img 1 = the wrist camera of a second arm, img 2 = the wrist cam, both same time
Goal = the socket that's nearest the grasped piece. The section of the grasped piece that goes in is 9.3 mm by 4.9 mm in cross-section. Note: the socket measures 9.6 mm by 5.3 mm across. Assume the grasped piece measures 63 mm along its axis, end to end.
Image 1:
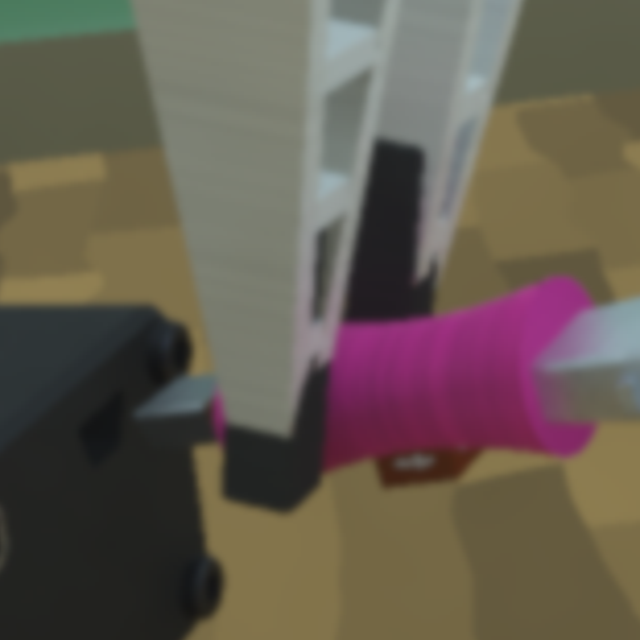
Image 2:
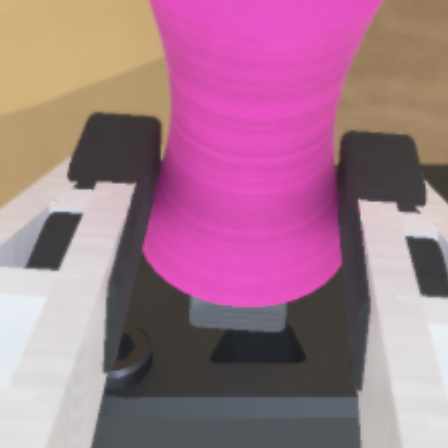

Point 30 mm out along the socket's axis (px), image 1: (406, 432)
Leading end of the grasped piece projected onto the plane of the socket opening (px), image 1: (111, 417)
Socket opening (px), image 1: (104, 432)
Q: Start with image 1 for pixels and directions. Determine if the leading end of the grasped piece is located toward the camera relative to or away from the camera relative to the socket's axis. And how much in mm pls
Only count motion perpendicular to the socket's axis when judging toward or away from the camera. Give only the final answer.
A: Away, 1.3 mm
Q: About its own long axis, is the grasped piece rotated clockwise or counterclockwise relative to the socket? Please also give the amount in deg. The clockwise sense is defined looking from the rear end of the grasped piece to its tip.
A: 0°
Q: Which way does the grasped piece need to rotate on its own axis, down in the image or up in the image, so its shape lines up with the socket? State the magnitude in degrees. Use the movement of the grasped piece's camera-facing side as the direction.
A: 0°
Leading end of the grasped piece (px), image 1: (163, 417)
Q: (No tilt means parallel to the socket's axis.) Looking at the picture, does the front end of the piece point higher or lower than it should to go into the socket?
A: lower
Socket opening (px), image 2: (258, 342)
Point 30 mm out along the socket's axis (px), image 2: (244, 92)
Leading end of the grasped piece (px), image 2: (238, 308)
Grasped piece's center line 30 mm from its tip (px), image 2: (255, 84)
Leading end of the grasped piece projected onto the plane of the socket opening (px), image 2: (240, 348)
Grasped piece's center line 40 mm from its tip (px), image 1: (540, 368)
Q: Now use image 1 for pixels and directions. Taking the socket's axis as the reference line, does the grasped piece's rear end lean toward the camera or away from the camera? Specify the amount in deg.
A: Toward, 10°
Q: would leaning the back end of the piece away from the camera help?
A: yes
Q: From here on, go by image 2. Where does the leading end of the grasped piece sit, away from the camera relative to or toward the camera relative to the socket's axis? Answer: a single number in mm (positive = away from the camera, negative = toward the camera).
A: -0.6
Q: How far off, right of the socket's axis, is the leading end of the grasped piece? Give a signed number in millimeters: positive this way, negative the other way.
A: -1.8
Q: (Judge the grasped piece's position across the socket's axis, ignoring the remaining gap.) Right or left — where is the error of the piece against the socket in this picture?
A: Left
